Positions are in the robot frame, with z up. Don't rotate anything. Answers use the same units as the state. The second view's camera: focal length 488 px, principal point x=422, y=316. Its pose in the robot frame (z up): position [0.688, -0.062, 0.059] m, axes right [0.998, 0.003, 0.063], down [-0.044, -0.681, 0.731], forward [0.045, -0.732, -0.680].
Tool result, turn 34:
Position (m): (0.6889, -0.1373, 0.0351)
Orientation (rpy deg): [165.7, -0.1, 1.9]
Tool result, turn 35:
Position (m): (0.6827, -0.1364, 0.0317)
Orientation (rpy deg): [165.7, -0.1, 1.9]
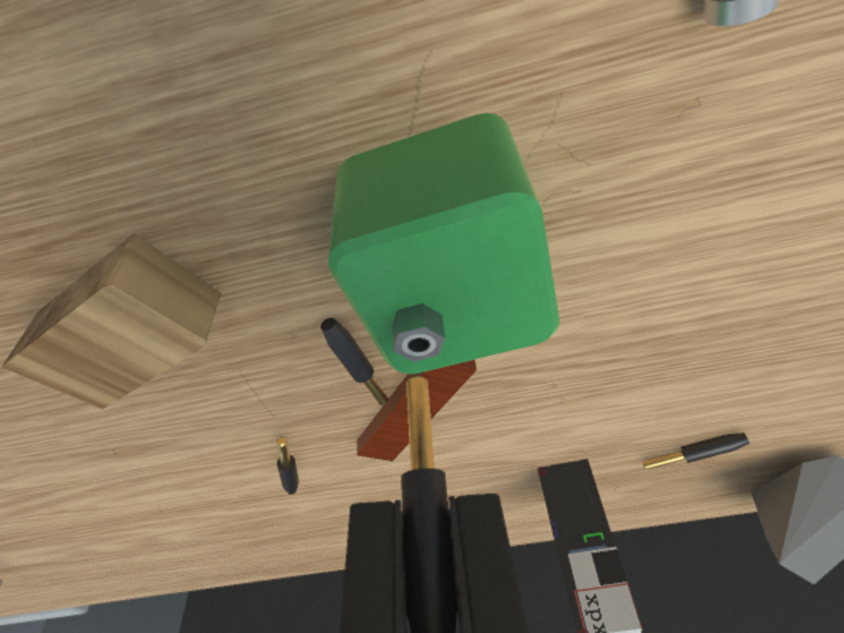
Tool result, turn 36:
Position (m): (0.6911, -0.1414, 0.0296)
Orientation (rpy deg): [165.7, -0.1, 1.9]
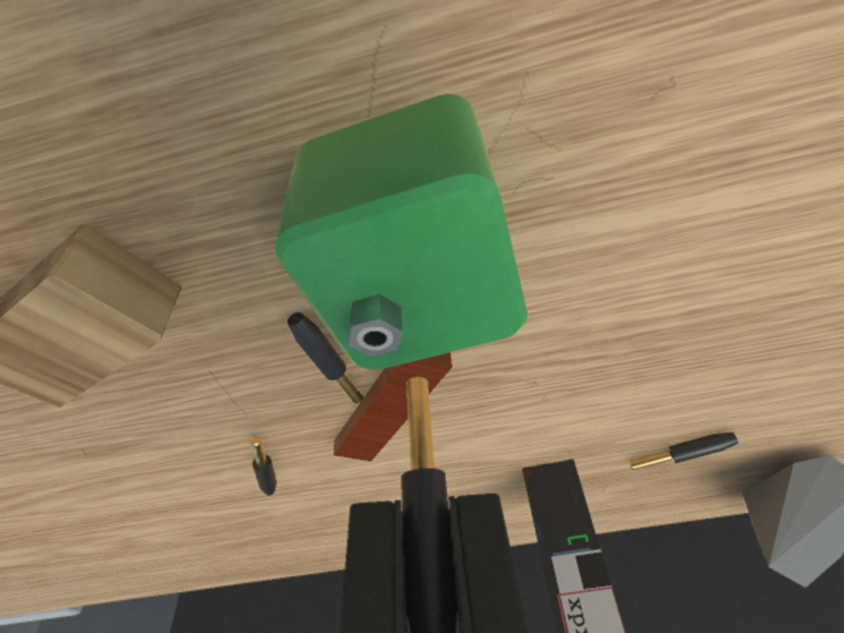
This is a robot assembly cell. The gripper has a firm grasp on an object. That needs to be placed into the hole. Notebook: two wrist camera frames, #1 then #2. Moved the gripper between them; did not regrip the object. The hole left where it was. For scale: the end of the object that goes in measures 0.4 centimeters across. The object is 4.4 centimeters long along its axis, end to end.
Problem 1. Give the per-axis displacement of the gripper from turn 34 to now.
(0.0022, -0.0041, -0.0055)

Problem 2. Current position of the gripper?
(0.6911, -0.1414, 0.0296)
